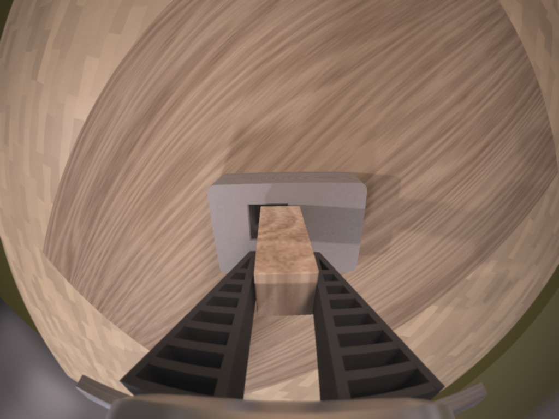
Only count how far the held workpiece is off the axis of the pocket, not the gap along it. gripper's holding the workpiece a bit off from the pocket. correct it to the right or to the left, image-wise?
to the left
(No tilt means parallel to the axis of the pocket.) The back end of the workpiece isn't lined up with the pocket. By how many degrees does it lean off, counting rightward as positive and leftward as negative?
+3.3°
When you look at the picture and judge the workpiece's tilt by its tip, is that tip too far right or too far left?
The tip is too far left.
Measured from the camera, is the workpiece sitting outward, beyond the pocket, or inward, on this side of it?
Inward
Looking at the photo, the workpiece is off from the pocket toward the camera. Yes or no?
Yes
